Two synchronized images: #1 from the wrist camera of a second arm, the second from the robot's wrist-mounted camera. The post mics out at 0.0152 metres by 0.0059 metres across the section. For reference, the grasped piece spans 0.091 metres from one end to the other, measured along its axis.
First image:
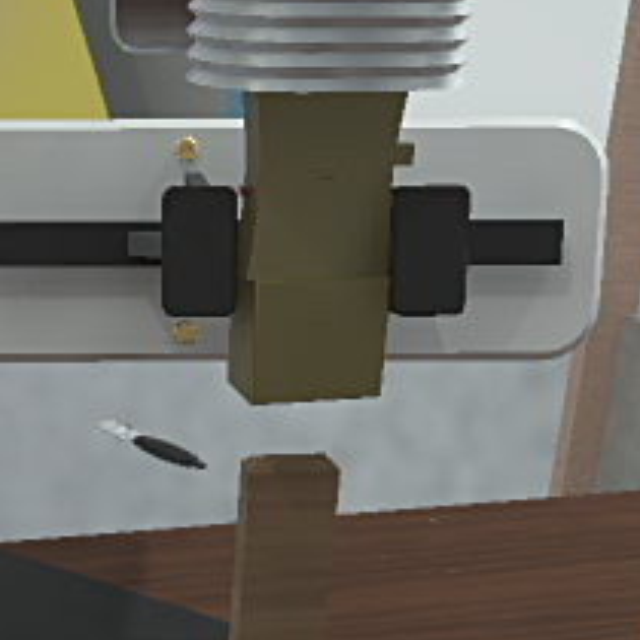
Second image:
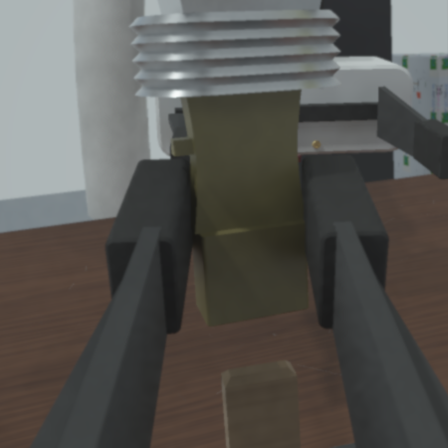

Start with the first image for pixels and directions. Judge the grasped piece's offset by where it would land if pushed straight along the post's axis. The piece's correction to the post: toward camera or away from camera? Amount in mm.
Away from camera, 3.1 mm.

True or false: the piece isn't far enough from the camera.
True

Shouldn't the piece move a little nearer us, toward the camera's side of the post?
No

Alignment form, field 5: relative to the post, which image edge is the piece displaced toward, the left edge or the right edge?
Right edge

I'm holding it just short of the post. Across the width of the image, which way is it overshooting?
To the right.

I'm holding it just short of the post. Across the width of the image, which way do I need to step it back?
To the left.
